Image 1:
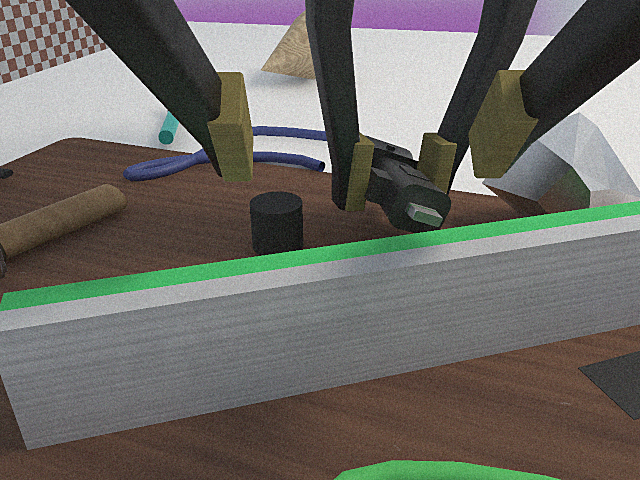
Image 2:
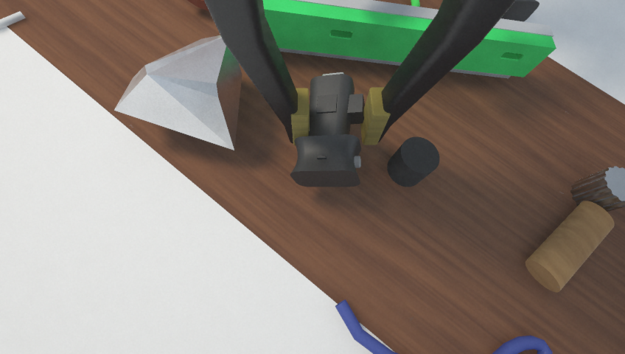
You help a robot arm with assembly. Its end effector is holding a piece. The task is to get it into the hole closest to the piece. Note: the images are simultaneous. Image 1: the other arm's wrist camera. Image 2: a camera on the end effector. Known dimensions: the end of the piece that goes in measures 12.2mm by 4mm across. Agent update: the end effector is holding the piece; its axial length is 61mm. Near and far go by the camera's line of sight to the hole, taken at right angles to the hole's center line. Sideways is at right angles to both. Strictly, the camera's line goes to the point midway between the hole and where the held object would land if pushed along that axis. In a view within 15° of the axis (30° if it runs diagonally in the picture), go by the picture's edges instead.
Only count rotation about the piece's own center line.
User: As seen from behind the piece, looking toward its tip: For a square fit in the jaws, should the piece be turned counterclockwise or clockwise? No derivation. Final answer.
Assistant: Clockwise

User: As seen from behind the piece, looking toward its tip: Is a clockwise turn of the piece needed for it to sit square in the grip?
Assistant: Yes

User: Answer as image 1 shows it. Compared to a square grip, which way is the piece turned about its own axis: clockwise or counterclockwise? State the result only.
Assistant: Clockwise

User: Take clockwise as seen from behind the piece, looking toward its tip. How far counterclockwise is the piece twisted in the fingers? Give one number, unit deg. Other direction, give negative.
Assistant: 15.6
